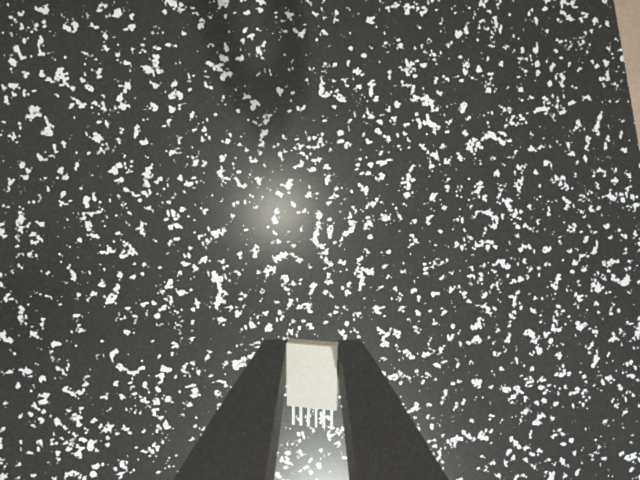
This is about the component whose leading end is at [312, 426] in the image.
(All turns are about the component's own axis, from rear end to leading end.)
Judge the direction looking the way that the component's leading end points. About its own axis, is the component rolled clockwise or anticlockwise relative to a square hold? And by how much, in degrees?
Clockwise, 11.2°

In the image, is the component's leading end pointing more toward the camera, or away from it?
Away

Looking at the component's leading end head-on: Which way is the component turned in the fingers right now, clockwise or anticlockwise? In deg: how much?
Anticlockwise, 11.2°

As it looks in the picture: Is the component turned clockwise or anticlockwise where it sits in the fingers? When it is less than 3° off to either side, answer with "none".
Clockwise
